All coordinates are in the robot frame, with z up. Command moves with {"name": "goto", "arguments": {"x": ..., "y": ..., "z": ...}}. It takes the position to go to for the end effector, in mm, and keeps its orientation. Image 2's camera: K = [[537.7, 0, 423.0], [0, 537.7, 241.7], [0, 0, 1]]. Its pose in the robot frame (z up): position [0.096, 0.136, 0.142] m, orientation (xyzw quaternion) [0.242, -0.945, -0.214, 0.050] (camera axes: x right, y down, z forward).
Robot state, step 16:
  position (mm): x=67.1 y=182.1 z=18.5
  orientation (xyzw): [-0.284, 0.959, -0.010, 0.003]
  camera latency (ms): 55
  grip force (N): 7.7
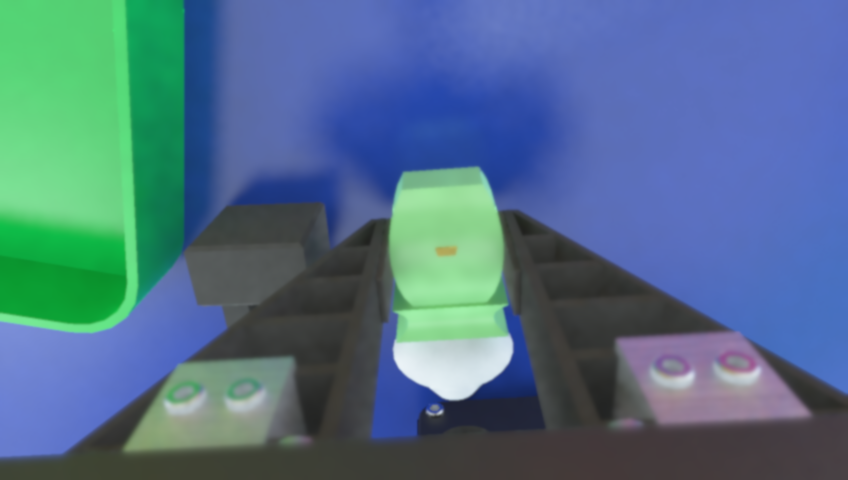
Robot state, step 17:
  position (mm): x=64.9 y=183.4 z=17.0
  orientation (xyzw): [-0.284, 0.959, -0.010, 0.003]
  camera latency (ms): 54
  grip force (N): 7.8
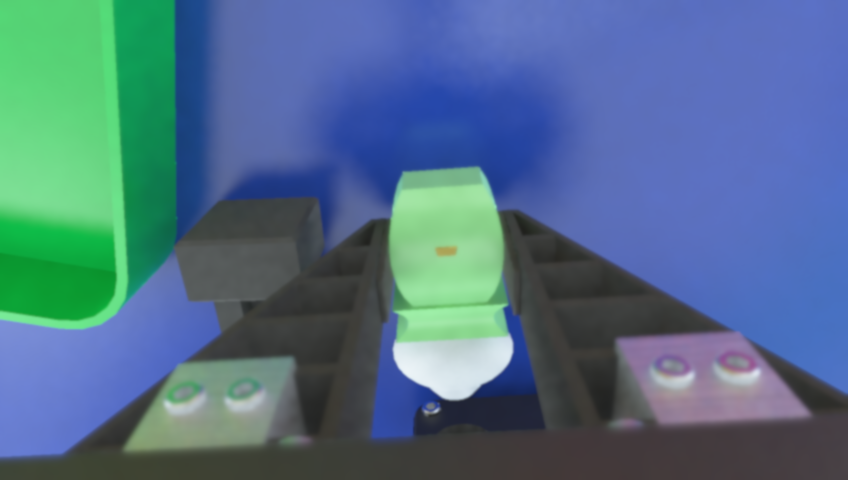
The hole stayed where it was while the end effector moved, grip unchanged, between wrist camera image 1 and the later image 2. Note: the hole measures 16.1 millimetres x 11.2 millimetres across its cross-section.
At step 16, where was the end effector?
x=67.1 y=182.1 z=18.5
